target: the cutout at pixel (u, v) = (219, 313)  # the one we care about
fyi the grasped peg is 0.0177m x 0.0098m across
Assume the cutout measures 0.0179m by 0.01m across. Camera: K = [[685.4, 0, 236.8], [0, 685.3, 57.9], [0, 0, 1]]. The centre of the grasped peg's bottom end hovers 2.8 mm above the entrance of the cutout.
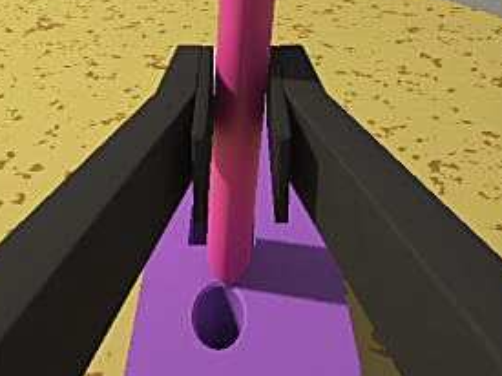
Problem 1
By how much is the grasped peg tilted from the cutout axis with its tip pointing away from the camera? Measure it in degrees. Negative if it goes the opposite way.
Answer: +11

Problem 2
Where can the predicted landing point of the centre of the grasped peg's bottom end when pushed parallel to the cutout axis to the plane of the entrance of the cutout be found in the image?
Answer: (228, 260)

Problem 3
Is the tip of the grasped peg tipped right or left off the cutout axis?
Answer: left

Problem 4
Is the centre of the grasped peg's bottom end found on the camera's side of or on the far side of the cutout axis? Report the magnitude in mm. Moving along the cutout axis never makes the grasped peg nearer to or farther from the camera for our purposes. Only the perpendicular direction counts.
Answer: 16.5 mm to the far side

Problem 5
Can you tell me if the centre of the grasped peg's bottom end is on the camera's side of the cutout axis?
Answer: no

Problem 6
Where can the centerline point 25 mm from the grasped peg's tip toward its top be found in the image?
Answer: (234, 168)

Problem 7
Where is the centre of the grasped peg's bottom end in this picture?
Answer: (228, 250)
